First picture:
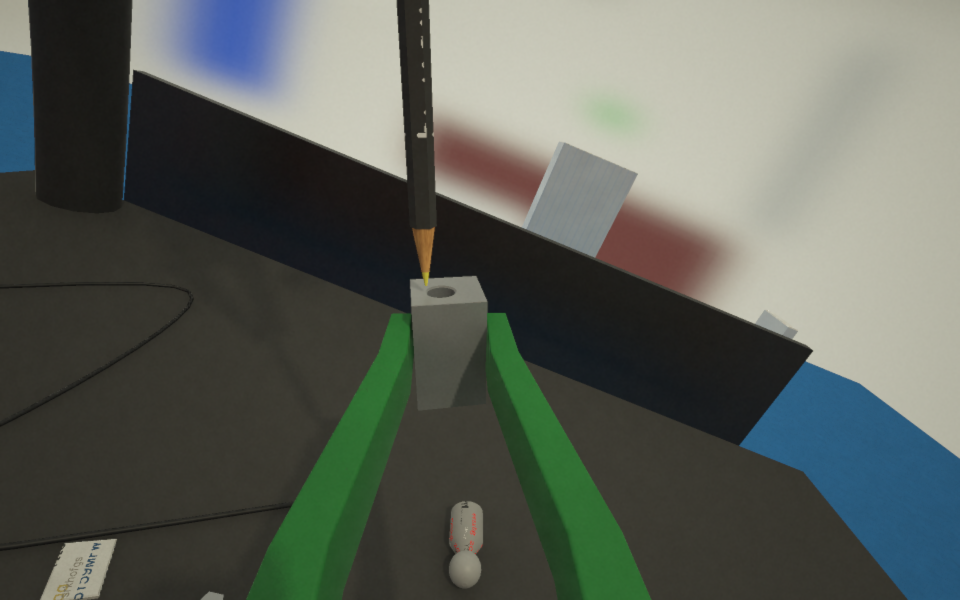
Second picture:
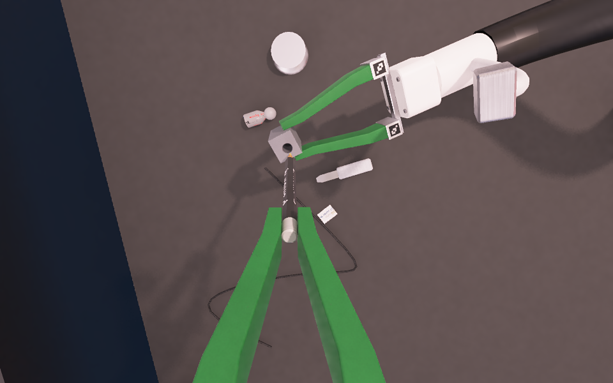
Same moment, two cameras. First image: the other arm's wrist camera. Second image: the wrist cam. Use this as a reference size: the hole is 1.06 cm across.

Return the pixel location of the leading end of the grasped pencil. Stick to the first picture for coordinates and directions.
[426, 285]

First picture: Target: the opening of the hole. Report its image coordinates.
[440, 291]

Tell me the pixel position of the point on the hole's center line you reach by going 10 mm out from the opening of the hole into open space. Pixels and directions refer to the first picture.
[440, 266]

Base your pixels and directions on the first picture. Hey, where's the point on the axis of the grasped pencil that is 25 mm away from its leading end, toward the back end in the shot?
[423, 219]

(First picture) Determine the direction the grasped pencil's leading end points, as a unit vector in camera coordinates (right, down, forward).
[-0.01, 0.91, 0.41]

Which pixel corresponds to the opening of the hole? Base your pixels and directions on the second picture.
[287, 148]

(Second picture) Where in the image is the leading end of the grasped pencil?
[290, 153]

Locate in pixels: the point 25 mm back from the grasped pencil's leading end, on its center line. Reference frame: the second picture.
[290, 162]

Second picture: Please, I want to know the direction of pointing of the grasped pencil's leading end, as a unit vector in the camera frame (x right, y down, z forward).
[-0.05, -0.44, 0.90]

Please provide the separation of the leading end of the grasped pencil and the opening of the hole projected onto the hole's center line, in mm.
3.0

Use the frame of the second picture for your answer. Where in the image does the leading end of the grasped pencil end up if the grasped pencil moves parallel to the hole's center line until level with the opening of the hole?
[290, 152]

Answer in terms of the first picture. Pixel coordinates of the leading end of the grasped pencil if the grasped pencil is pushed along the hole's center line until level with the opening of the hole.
[426, 292]
